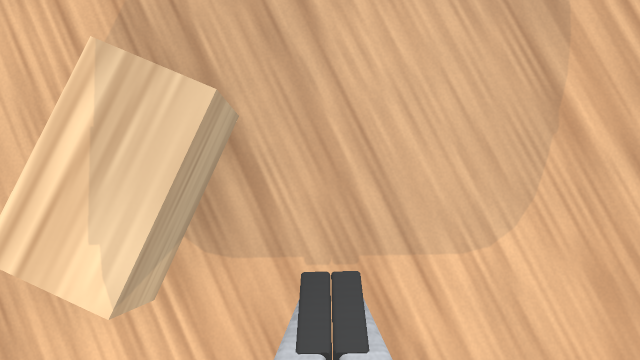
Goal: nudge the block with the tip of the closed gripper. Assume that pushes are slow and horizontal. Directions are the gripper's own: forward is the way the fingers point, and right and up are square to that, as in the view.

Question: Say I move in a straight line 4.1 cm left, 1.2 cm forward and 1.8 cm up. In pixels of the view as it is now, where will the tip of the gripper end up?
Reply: (159, 191)

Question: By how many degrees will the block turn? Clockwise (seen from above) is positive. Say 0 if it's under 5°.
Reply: 0

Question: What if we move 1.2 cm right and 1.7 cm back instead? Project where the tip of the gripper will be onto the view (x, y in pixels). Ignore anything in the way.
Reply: (392, 339)

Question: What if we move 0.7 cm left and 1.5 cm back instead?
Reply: (295, 334)

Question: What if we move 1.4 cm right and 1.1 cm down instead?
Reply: (387, 316)
